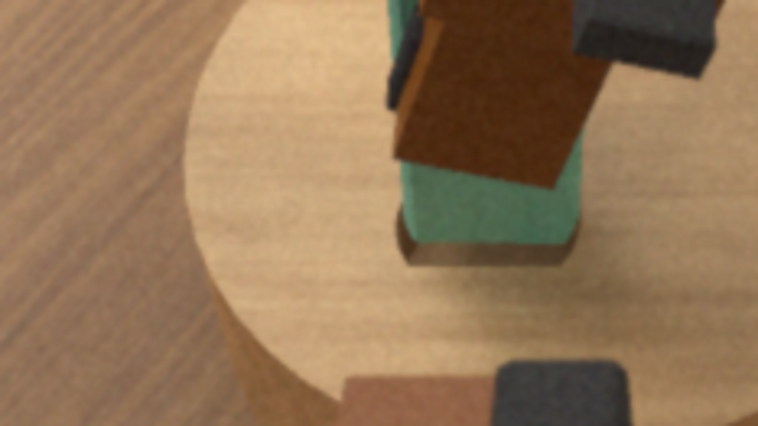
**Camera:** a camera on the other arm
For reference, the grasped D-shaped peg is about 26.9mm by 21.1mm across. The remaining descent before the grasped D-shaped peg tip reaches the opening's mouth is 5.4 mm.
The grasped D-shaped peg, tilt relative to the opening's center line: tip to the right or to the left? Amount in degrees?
3° left

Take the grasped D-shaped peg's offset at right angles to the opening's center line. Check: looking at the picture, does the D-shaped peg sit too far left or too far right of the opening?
Too far right

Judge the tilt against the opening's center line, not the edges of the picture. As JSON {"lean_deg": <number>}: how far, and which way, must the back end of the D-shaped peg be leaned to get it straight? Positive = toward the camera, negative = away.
{"lean_deg": -3}

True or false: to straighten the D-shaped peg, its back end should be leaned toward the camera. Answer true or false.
false

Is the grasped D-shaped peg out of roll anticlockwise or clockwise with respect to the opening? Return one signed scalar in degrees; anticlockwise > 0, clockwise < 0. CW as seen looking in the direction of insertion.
+1

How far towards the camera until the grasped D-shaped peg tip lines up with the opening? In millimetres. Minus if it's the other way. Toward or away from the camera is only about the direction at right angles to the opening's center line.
0
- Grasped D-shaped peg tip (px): [492, 200]
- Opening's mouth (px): [488, 221]
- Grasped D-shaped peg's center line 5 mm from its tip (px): [491, 181]
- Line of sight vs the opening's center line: 37°
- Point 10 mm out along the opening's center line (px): [483, 181]
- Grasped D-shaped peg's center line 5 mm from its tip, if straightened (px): [489, 180]
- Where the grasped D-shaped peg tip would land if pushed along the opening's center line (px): [494, 221]
